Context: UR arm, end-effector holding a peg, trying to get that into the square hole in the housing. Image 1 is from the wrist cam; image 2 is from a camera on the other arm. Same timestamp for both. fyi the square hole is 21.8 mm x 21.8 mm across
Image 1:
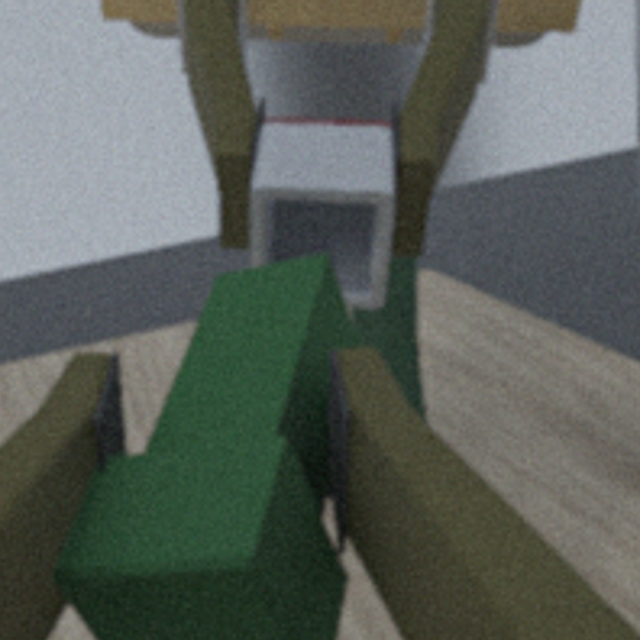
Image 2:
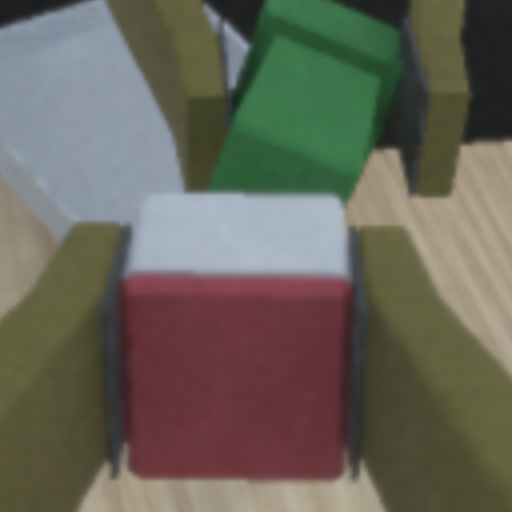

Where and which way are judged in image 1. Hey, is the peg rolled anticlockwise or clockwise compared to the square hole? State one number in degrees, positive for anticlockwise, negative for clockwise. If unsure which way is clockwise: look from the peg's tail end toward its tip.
20
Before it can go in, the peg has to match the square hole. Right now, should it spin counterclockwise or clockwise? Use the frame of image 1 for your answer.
clockwise
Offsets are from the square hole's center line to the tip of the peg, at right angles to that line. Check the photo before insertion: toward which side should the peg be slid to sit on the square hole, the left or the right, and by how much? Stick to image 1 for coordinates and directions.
The right, 4.5 mm
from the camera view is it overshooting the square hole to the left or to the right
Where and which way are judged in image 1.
to the left
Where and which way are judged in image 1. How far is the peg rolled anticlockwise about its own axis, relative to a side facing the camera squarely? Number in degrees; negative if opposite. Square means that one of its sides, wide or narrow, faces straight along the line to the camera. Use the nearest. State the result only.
33
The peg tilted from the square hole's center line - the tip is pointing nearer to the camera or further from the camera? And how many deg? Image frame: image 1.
0°
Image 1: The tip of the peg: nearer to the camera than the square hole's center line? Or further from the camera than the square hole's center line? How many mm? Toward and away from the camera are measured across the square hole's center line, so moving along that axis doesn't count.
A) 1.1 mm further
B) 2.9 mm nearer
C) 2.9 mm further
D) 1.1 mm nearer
B
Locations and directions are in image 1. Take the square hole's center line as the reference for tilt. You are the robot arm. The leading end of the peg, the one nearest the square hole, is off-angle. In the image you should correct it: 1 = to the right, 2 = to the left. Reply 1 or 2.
2
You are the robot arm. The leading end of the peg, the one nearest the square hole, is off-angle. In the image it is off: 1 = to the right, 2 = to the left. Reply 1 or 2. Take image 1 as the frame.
1
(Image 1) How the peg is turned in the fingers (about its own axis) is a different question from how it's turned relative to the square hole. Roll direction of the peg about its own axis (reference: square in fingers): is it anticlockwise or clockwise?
Anticlockwise
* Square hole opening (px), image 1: (319, 250)
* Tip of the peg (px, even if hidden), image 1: (291, 308)
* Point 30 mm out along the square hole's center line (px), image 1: (313, 347)
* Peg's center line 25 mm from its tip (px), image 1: (263, 399)
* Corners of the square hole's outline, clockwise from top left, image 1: (265, 200), (379, 204), (370, 297), (265, 292)
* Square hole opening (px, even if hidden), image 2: (241, 287)
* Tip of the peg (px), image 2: (273, 206)
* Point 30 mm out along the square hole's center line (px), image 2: (246, 207)
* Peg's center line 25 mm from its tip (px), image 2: (292, 152)
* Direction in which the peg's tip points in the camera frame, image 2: [-0.14, 0.46, -0.87]
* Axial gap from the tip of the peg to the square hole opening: 23.1 mm
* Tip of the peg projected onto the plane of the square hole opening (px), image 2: (272, 267)
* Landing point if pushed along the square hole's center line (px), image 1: (298, 236)
